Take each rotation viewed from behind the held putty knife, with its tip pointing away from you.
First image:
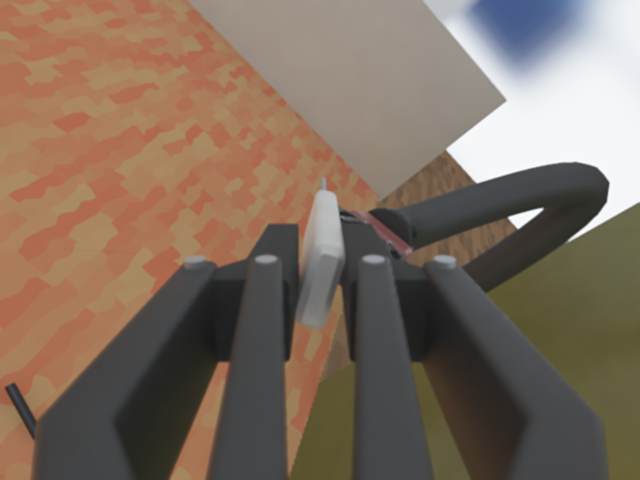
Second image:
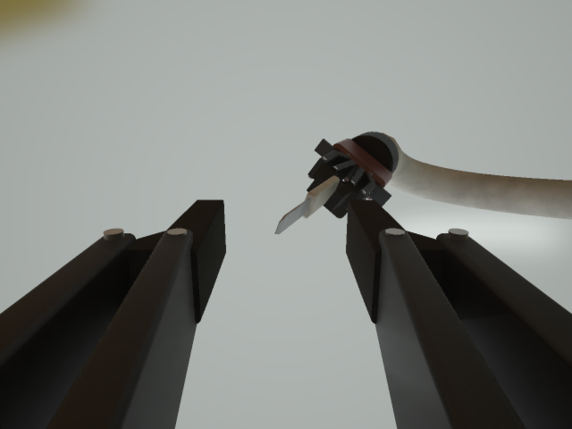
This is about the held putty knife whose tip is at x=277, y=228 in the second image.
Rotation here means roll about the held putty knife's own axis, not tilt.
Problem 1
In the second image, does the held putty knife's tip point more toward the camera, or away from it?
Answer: toward
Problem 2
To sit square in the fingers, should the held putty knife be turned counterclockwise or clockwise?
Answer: counterclockwise
